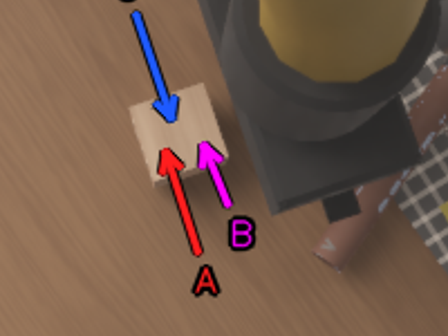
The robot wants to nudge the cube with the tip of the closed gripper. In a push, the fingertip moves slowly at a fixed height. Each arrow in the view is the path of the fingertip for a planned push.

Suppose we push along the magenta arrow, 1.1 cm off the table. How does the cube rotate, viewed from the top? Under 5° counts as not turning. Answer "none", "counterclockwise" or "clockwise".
counterclockwise
